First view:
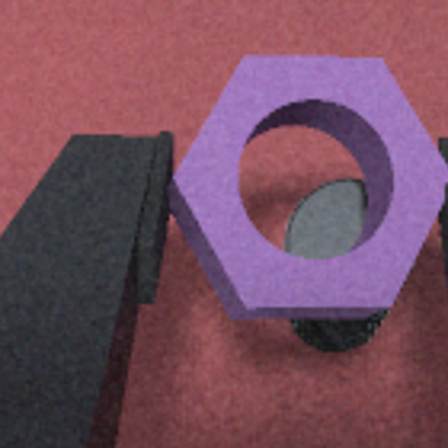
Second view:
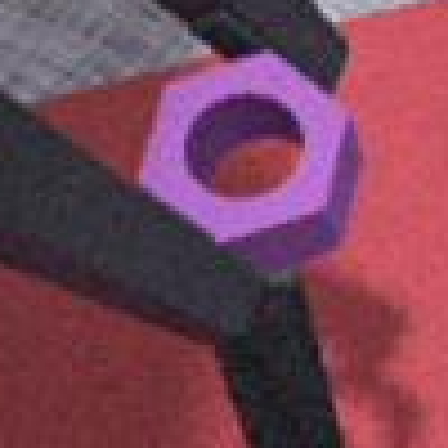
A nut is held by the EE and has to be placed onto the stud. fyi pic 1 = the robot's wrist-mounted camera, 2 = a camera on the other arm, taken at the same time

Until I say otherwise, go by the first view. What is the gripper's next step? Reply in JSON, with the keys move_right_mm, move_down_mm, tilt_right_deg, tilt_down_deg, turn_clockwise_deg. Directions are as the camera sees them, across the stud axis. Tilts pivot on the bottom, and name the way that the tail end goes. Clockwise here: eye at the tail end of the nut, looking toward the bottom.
{"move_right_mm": 4.9, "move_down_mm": 2.3, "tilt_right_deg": -9, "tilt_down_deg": -1, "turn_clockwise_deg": 0}
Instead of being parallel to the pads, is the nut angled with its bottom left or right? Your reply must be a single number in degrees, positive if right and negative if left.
-9
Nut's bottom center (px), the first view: [295, 198]
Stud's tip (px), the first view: [350, 243]
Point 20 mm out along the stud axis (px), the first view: [361, 204]
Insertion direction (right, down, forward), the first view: [-0.02, 0.40, 0.92]
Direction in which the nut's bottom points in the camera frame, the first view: [-0.17, 0.38, 0.91]
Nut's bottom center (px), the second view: [264, 190]
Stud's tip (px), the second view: [243, 269]
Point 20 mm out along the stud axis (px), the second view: [210, 162]
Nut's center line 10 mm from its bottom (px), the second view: [244, 146]
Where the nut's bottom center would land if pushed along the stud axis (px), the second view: [277, 236]
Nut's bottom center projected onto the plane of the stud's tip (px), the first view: [295, 216]
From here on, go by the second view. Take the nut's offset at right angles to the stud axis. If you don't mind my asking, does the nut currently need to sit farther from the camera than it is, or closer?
closer
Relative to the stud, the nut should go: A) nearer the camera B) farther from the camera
A
